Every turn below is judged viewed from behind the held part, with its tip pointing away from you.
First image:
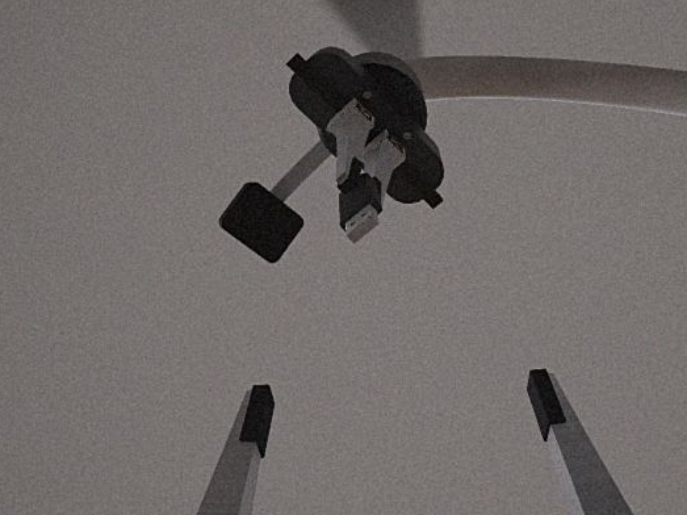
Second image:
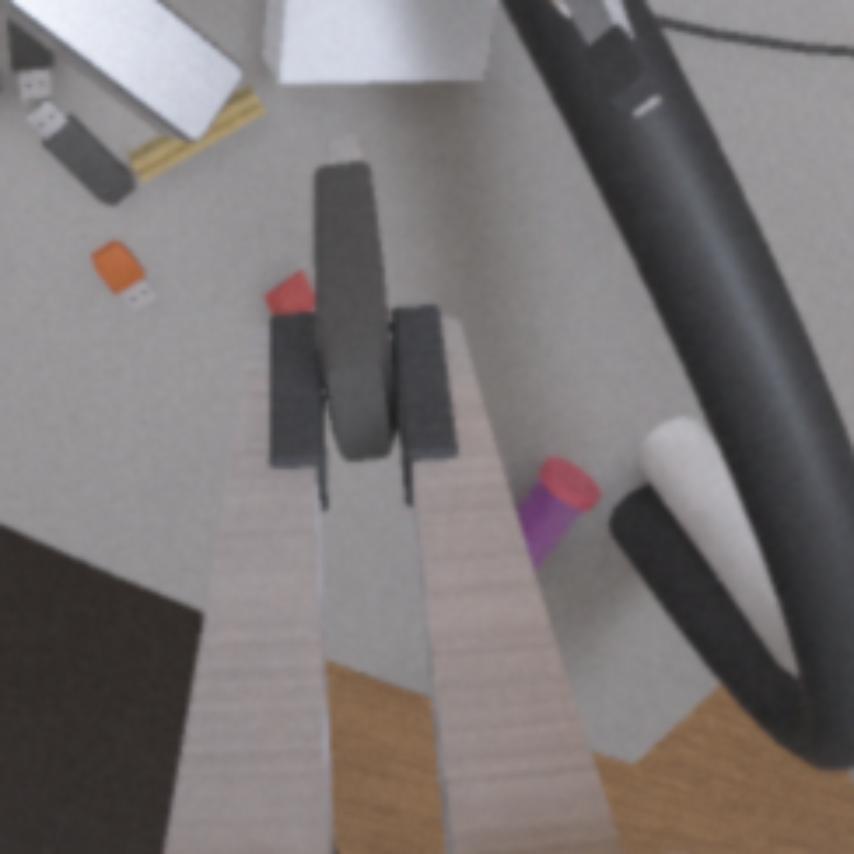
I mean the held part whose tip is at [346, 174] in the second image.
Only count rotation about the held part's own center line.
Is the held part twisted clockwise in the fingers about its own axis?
no
